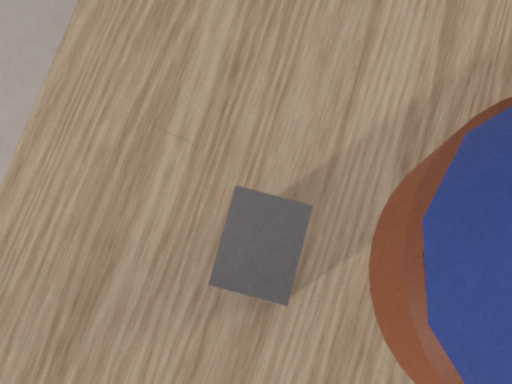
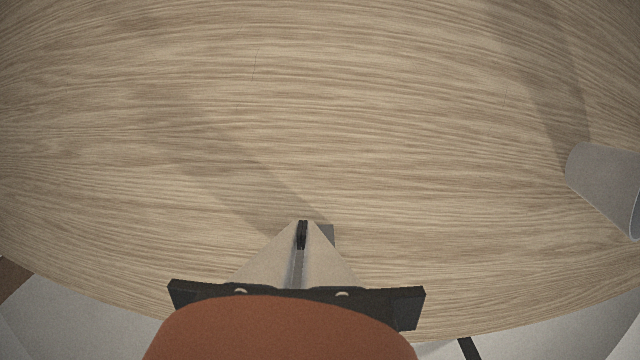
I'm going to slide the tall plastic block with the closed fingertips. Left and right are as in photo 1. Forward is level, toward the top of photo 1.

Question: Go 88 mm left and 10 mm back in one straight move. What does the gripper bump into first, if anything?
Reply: The tall plastic block
